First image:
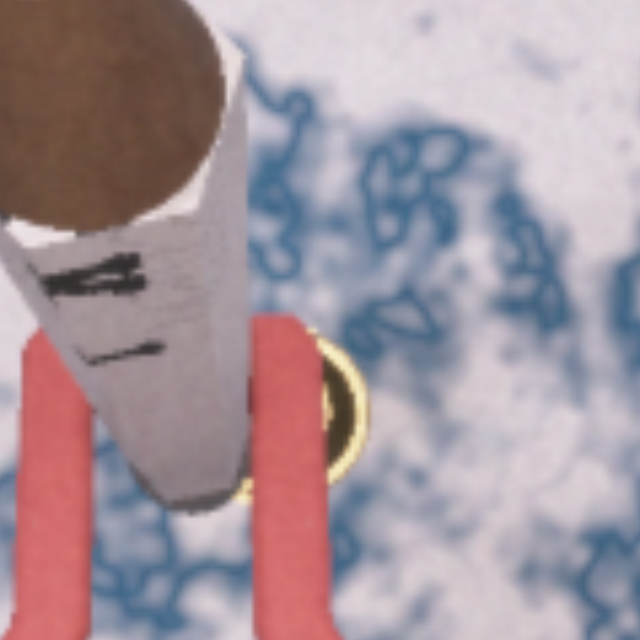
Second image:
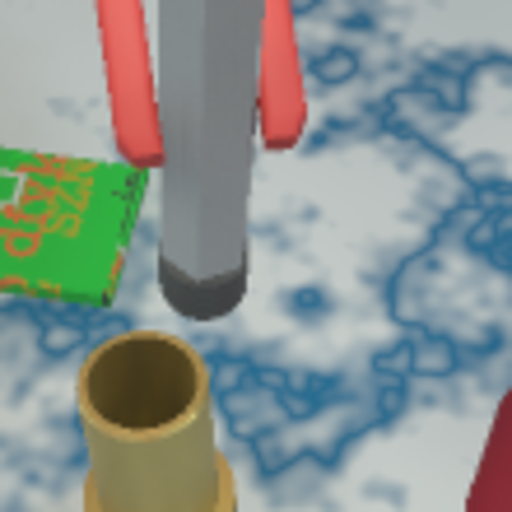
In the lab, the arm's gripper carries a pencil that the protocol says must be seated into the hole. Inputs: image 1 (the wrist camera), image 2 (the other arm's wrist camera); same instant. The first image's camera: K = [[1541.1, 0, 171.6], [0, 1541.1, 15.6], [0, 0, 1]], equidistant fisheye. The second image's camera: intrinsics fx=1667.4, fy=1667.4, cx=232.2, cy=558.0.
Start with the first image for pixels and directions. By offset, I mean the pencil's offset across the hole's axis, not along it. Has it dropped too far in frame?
Yes
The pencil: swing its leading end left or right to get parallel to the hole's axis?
left
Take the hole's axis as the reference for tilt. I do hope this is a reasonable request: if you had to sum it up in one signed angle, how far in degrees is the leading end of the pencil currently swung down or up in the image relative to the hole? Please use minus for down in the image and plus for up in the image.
-9°
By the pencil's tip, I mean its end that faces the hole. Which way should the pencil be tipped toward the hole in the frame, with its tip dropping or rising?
rising
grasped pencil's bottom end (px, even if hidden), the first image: [192, 457]
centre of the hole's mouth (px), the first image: [284, 414]
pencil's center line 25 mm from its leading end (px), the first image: [176, 406]
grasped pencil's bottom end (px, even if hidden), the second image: [203, 285]
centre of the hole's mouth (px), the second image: [142, 382]
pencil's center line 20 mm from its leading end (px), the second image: [206, 182]
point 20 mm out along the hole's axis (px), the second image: [124, 269]
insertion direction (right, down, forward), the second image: [0.04, 0.47, 0.88]
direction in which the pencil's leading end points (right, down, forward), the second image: [-0.03, 0.33, 0.94]
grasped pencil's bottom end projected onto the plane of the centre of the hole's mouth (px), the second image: [209, 350]
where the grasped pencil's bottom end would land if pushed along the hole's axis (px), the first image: [190, 451]
